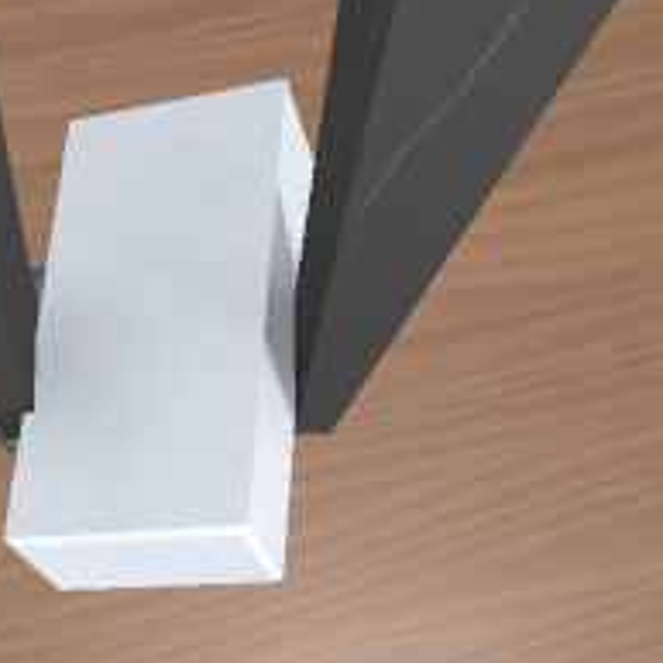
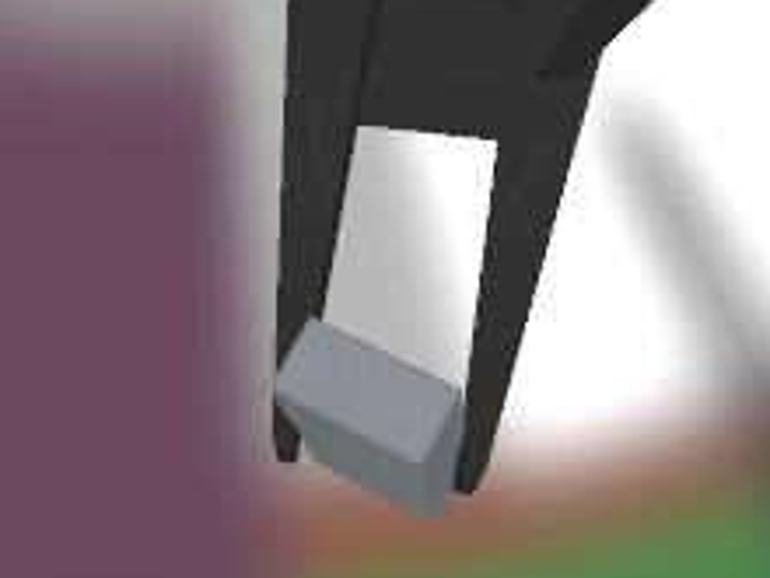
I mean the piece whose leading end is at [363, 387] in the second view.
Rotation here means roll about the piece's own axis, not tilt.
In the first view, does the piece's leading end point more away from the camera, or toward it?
away
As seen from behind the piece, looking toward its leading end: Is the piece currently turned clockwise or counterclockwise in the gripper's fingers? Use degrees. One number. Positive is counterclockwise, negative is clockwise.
19.4
